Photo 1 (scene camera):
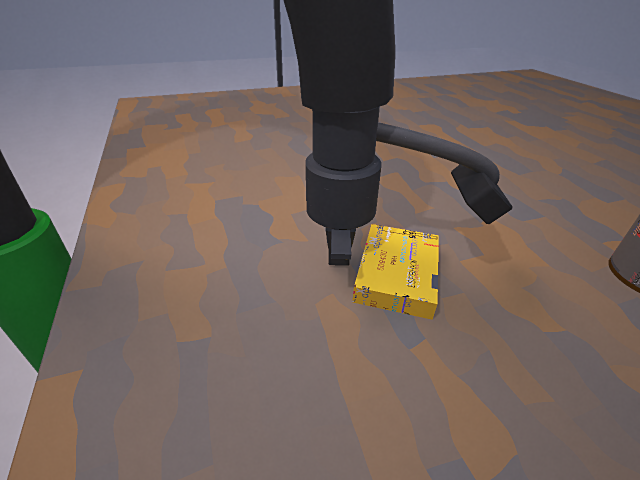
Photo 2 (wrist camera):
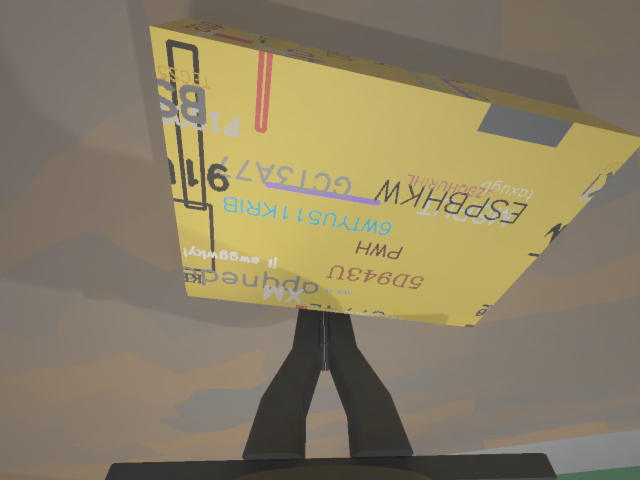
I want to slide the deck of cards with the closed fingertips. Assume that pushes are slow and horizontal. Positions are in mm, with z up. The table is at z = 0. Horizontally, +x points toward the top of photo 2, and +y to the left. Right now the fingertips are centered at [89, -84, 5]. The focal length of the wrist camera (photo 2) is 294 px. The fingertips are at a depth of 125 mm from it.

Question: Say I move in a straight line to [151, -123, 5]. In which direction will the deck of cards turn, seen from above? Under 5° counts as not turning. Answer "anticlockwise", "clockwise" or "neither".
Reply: anticlockwise

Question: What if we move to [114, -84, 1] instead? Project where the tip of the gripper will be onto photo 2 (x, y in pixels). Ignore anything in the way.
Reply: [324, 269]

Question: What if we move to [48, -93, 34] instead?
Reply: [344, 427]

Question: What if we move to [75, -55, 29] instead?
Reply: [252, 391]

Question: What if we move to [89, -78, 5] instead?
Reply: [311, 317]
